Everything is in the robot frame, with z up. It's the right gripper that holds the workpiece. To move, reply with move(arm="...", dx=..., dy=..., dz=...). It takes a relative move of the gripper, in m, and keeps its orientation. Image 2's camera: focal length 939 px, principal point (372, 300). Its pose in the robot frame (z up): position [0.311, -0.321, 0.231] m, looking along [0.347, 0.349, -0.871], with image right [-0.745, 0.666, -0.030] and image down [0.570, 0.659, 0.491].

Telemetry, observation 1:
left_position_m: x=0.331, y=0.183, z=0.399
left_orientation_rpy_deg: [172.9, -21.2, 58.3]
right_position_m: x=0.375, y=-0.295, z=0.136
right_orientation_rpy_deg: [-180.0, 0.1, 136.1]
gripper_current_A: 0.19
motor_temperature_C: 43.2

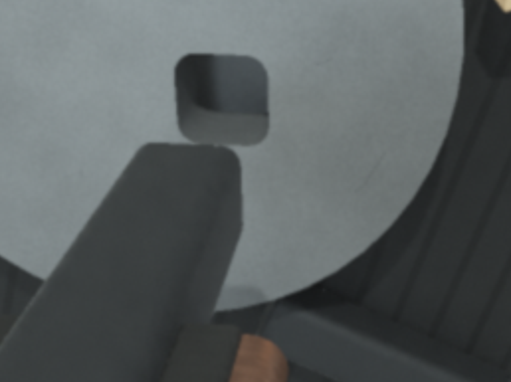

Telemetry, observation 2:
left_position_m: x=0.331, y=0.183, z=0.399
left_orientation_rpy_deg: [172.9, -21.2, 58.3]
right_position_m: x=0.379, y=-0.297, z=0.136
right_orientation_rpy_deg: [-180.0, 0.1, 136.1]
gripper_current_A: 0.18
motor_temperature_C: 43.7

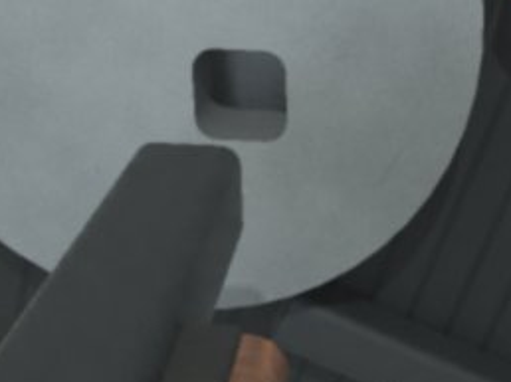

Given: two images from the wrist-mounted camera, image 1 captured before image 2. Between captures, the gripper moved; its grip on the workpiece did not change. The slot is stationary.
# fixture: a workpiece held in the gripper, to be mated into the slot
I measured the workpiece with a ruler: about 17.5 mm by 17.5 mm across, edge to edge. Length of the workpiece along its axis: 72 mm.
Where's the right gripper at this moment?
x=0.379, y=-0.297, z=0.136
